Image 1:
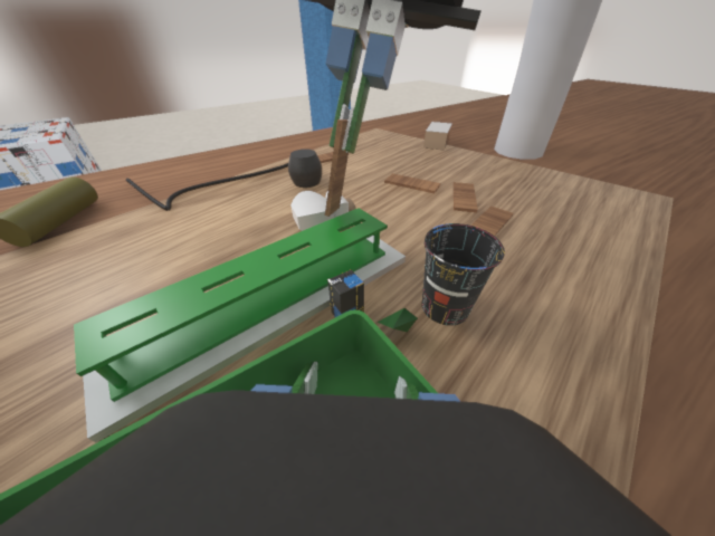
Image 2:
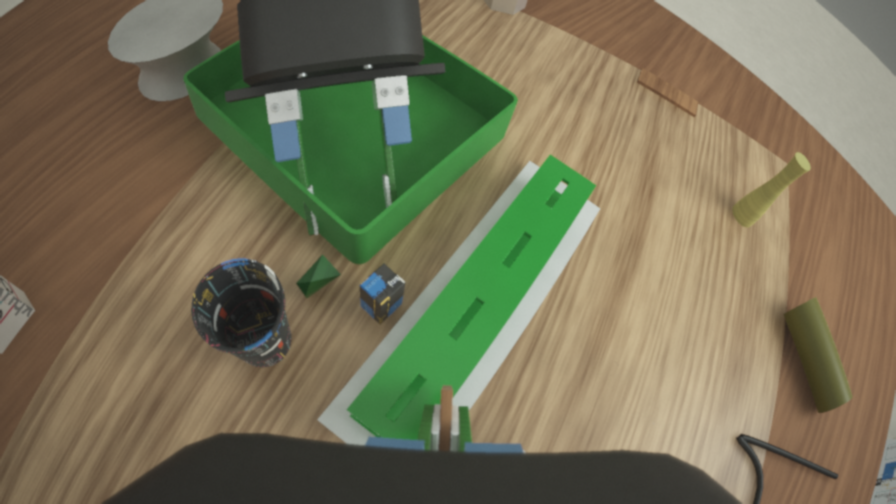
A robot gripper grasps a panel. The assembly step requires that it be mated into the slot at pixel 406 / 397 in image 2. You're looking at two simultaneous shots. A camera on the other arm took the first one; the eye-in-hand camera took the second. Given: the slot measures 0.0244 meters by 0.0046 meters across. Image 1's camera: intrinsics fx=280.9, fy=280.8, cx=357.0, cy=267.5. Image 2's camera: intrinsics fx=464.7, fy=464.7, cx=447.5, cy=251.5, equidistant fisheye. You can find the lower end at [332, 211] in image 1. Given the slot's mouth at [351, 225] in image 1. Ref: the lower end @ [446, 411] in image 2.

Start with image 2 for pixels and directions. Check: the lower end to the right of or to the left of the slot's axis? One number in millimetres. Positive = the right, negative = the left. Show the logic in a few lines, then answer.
Lower end at [446, 411], slot at [406, 397]
Gap along the axis ≈ 5.3 mm
Pushed straight in, it lands at [444, 413]
Its miss has a component of 38.4 px to the right
Scale that way ≈ 2.23 px/mm
Offset = 38.4 / 2.23 = 17.2 mm
Final answer: +17.2
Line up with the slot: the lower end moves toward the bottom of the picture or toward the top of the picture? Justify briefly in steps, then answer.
Lower end at [446, 411], slot at [406, 397]
Gap along the axis ≈ 5.3 mm
Pushed straight in, it lands at [444, 413]
Its miss has a component of 14.5 px toward the bottom of the picture
Scale that way ≈ 2.18 px/mm
Offset = 14.5 / 2.18 = 6.7 mm
Final answer: Up
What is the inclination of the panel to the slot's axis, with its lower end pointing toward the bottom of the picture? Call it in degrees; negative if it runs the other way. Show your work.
Lower end at [446, 411]
50 mm back along its center line: [445, 423]
If it were straight, that would be at [467, 393]
The difference has a component of 30.1 px toward the bottom of the picture
At about 2.93 px/mm, that's 30.1 / 2.93 = 10.3 mm
Its tail end leans asin(10.3 / 50) = 12° that way, so its lower end points toward the top of the picture
Final answer: -12
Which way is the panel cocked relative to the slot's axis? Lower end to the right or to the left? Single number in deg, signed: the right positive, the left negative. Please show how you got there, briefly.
Lower end at [446, 411]
50 mm back along its center line: [445, 423]
If it were straight, that would be at [467, 393]
The difference has a component of 21.8 px to the left
At about 2.97 px/mm, that's 21.8 / 2.97 = 7.3 mm
Its tail end leans asin(7.3 / 50) = 8° that way, so its lower end points to the right
Final answer: +8
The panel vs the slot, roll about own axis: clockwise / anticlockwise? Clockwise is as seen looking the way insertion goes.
Anticlockwise
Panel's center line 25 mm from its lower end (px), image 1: [337, 179]
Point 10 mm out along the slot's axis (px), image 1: [351, 213]
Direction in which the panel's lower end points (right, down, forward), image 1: [-0.19, 0.83, 0.52]
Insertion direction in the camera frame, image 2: [-0.15, 0.45, 0.88]
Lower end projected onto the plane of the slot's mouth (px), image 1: [332, 217]
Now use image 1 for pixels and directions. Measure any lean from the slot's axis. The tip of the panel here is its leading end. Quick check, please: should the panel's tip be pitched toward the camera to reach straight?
No
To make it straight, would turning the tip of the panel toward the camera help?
No
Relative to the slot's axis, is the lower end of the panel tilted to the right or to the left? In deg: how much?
12° left
